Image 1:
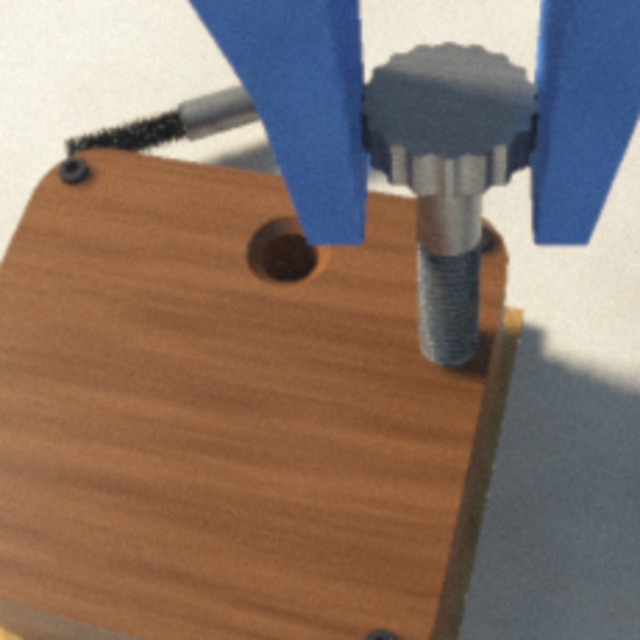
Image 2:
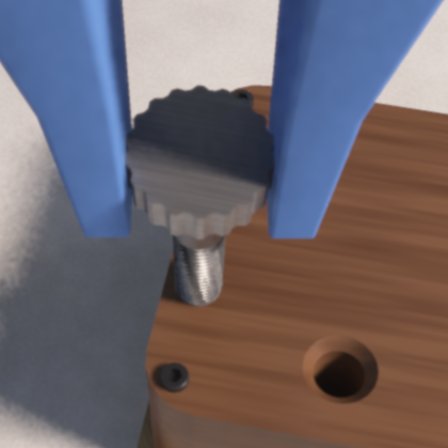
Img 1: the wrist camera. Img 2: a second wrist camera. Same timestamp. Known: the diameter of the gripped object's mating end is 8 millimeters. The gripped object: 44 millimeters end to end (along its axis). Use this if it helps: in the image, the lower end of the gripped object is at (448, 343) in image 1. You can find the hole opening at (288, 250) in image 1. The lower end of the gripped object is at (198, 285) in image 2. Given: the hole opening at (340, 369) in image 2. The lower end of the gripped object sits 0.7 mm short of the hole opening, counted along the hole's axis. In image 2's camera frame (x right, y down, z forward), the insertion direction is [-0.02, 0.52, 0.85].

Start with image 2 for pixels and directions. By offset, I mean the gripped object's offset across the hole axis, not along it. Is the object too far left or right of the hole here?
left
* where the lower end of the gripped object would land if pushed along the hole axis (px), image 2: (198, 287)
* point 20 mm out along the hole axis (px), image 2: (358, 306)
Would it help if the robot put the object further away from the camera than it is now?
No
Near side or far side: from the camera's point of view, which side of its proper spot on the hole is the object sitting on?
Far side
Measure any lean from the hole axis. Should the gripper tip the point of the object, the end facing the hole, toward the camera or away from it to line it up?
Toward the camera
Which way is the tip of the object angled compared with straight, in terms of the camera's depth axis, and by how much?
Away from the camera, 8.6°
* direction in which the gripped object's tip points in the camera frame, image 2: [-0.03, 0.39, 0.92]
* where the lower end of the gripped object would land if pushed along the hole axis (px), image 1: (448, 346)
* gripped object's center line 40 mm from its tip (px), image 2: (199, 164)
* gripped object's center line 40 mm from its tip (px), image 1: (449, 122)
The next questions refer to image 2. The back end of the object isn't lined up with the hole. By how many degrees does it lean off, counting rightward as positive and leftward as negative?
+1.5°
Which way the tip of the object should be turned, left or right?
It should be turned to the right.
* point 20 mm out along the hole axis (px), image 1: (270, 167)
